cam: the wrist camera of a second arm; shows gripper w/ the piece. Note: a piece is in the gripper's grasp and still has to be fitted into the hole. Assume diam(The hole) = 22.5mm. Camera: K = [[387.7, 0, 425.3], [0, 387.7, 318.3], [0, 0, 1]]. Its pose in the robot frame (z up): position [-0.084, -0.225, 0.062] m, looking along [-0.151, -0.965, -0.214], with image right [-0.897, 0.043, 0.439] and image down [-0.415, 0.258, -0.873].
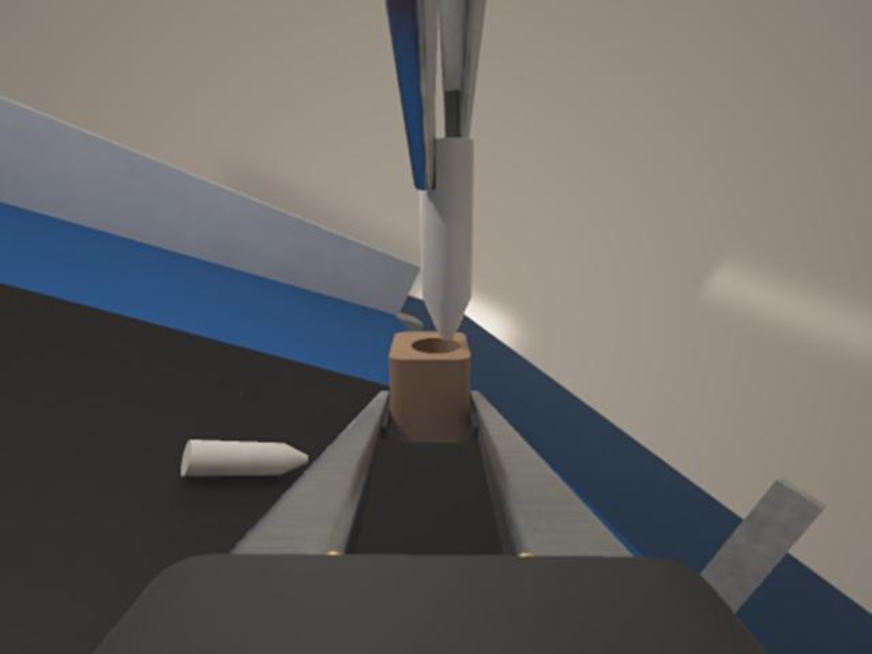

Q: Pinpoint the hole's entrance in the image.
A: (435, 345)
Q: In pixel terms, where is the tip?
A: (447, 338)
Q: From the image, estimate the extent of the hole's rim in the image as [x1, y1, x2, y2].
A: [411, 337, 460, 353]
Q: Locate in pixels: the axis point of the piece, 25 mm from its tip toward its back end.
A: (446, 283)
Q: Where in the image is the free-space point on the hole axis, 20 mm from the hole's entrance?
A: (435, 302)
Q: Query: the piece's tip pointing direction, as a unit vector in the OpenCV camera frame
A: [0.02, 0.96, 0.29]
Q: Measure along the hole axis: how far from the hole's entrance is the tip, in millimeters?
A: 4.2 mm
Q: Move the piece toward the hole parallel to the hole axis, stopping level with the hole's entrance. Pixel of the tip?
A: (447, 347)
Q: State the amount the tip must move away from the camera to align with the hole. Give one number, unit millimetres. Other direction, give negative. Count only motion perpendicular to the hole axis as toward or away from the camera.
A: 2.4
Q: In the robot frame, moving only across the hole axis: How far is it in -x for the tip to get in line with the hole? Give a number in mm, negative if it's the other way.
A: -4.5
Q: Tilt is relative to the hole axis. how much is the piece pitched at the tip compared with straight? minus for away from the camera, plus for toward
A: -2°
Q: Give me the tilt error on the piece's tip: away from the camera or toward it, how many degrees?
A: Away from the camera, 2°
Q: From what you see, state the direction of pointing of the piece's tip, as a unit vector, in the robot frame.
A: [-0.46, -0.04, -0.89]
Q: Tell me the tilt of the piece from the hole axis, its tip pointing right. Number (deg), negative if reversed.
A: 1
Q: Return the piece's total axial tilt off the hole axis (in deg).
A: 2°
